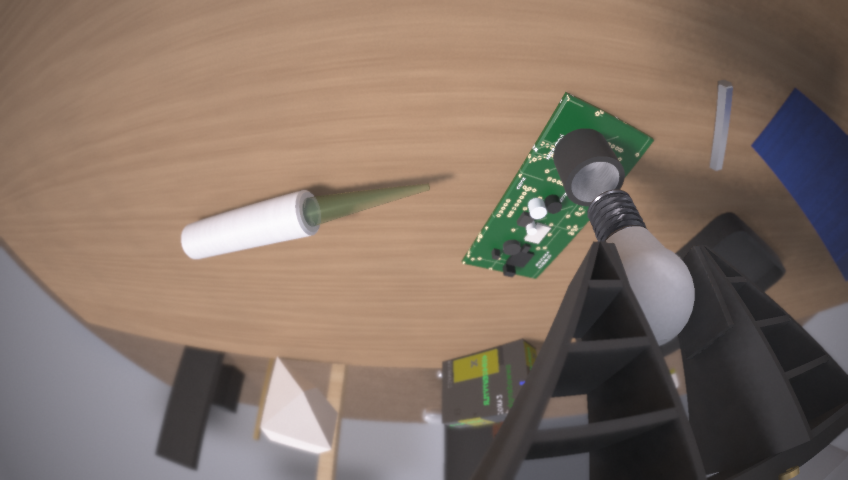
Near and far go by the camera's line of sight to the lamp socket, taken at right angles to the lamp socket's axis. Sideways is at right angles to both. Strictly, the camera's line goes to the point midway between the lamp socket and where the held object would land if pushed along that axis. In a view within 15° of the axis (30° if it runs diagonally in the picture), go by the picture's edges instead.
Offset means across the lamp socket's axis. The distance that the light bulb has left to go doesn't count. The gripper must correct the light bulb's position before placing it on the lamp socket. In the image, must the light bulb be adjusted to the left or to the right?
To the left
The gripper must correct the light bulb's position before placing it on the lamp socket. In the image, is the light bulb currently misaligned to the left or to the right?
To the right
